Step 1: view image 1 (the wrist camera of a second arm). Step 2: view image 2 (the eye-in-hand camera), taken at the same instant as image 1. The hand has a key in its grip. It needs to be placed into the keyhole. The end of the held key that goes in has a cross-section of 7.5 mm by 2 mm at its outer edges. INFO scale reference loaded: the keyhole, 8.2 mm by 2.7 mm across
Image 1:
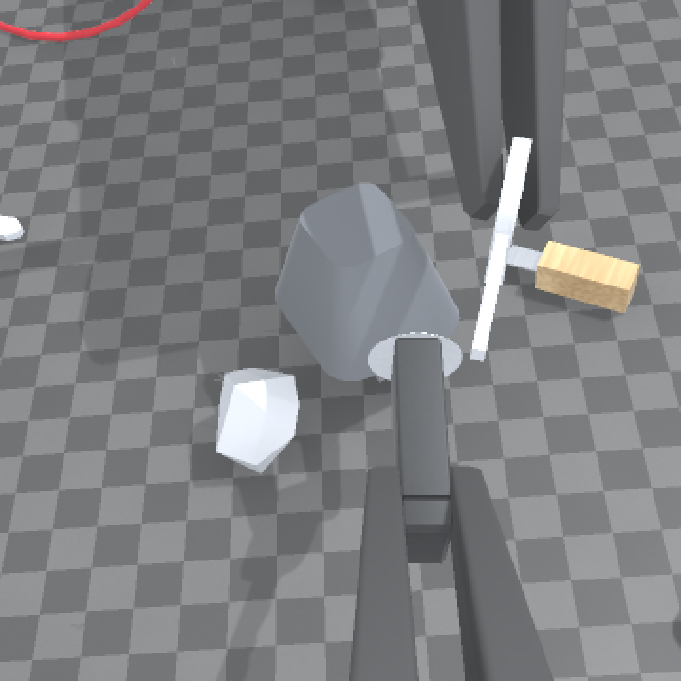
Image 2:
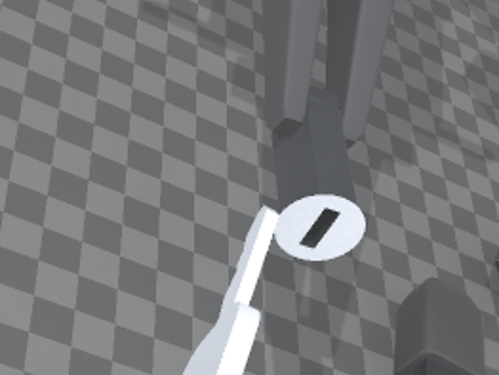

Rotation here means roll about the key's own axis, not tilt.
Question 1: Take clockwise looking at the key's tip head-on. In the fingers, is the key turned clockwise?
no
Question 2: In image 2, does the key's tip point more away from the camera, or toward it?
away
